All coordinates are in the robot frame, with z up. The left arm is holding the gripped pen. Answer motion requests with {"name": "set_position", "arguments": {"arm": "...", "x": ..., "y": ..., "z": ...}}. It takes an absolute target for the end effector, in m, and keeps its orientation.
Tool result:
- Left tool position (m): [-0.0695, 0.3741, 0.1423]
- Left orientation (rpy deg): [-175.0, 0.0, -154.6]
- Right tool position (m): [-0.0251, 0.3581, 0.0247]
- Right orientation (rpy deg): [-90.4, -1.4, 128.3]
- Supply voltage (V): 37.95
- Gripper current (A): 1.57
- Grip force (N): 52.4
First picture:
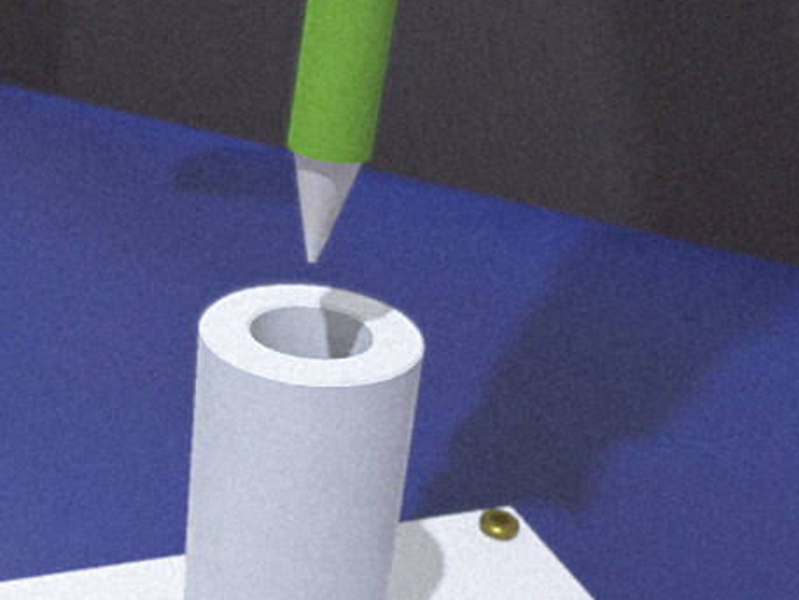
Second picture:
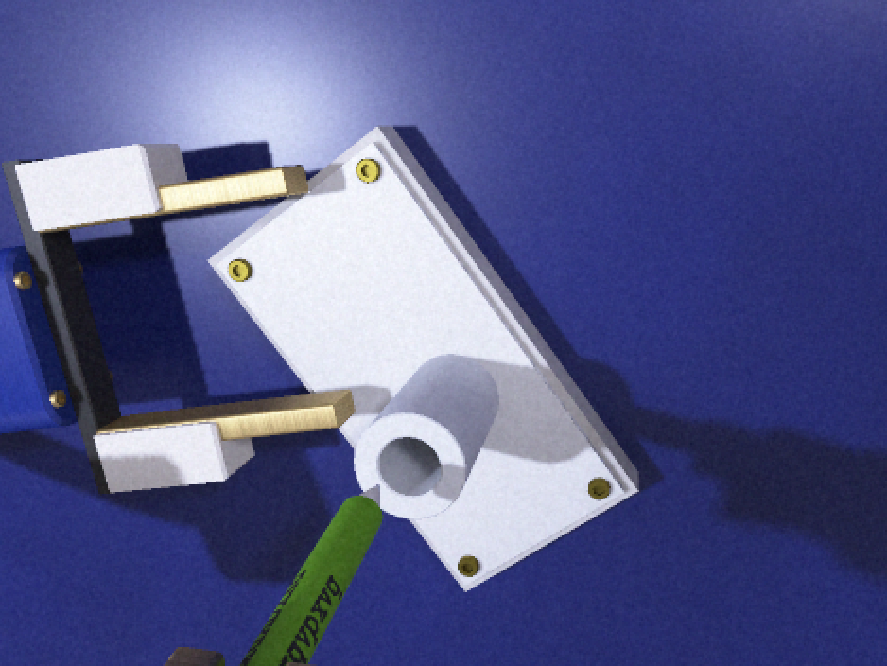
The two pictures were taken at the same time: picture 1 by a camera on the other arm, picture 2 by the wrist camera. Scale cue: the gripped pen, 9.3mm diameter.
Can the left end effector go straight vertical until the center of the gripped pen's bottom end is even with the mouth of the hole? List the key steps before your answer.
Now at [-0.0695, 0.3741, 0.1423]
Move by [0.0000, 0.0000, -0.0108]
x: -0.0695 + 0.0000 = -0.0695
y: 0.3741 + 0.0000 = 0.3741
z: 0.1423 - 0.0108 = 0.1315
Answer: {"name": "set_position", "arguments": {"arm": "left", "x": -0.0695, "y": 0.3741, "z": 0.1315}}

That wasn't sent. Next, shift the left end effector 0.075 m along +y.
{"name": "set_position", "arguments": {"arm": "left", "x": -0.0695, "y": 0.4491, "z": 0.1423}}
